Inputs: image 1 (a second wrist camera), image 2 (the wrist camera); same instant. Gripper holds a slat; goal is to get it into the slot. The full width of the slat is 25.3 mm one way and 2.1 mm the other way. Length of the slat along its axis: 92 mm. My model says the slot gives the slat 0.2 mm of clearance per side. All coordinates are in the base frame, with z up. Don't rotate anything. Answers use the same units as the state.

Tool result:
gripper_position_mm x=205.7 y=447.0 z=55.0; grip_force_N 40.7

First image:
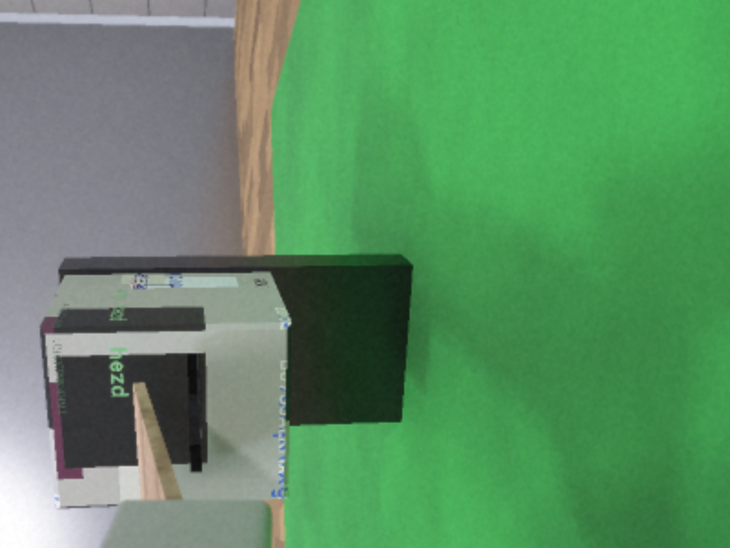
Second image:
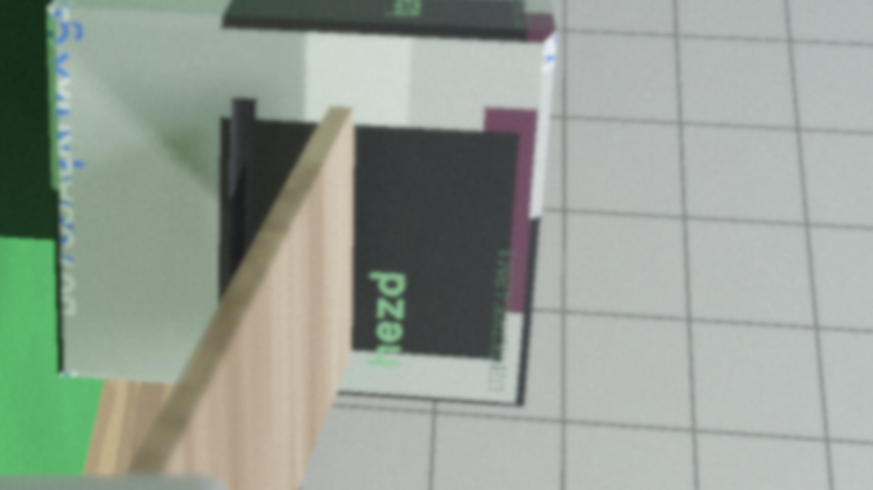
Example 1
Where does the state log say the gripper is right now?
x=205.7 y=447.0 z=55.0

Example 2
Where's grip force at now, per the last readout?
40.7 N
